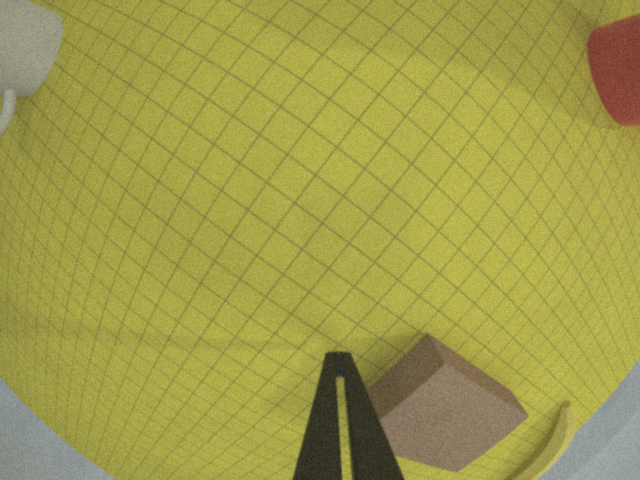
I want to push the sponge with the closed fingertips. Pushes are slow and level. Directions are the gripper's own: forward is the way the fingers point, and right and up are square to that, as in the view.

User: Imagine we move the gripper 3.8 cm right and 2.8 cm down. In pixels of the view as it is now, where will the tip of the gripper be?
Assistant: (400, 389)

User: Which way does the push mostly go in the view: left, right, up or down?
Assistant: right

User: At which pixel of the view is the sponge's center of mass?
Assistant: (446, 415)

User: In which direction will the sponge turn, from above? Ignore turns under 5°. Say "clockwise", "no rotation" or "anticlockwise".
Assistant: no rotation
